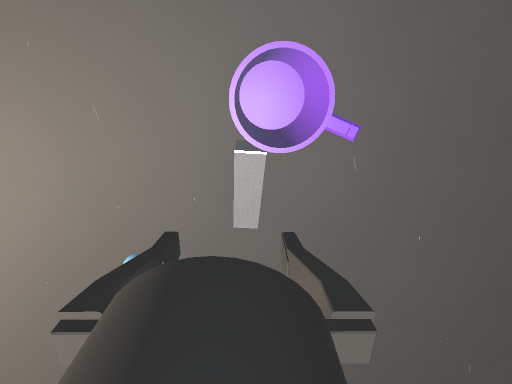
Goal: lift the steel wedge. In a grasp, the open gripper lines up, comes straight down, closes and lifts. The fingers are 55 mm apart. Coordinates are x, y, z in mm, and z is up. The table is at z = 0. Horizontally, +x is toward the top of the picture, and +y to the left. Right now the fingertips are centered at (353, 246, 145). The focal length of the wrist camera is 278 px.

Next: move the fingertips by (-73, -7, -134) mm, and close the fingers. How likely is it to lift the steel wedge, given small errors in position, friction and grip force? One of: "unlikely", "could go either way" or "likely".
unlikely

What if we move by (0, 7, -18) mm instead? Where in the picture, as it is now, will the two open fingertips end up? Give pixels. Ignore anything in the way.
(175, 227) and (266, 227)

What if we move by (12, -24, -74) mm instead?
(231, 179) and (301, 180)

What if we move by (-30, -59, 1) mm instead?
(286, 287) and (380, 287)

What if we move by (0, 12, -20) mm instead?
(167, 226) and (257, 226)

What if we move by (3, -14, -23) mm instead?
(210, 219) and (299, 219)

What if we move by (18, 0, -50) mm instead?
(194, 182) and (274, 183)

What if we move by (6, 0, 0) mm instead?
(178, 234) and (280, 234)
